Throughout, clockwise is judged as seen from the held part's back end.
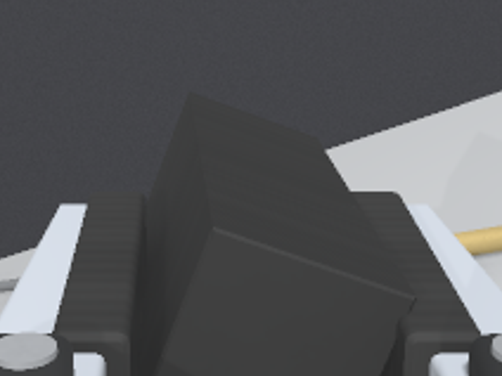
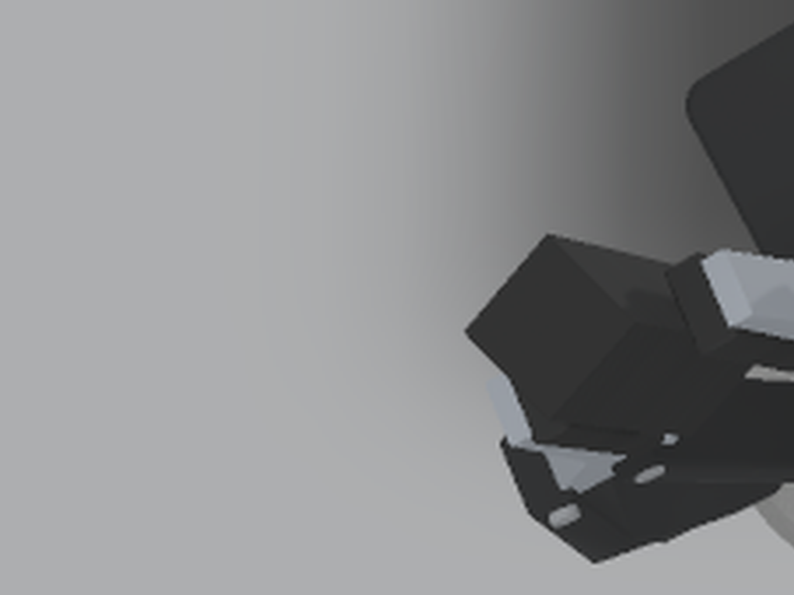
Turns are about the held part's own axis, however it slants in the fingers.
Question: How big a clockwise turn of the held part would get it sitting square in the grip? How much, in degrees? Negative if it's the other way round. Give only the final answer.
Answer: -21
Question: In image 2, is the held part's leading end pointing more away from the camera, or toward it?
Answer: toward
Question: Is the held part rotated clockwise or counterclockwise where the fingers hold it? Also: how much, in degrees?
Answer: clockwise, 21°
